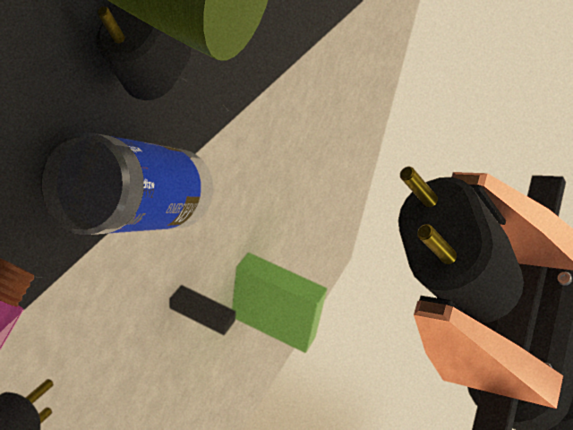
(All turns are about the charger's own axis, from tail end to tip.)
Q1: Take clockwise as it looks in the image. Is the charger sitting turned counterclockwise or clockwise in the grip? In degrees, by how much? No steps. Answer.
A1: 31 degrees counterclockwise
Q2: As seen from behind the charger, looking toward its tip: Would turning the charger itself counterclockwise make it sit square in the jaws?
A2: Yes
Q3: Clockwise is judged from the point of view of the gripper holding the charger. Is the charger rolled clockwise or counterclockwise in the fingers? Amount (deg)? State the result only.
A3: 31 degrees clockwise
